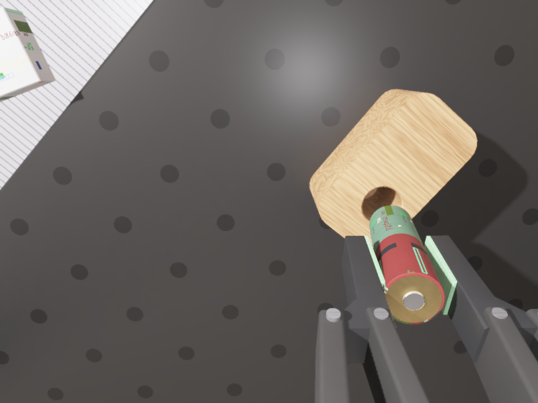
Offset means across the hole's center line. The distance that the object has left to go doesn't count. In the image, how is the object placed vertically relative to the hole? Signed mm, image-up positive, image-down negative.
-4.5 mm
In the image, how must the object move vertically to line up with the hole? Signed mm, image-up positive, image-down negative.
+4.5 mm
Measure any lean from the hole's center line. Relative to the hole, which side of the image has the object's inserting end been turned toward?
Right
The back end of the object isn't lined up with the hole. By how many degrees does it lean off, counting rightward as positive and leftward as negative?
-10°
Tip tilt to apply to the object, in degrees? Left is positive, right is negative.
+10°
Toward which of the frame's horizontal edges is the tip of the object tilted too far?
Toward the top edge
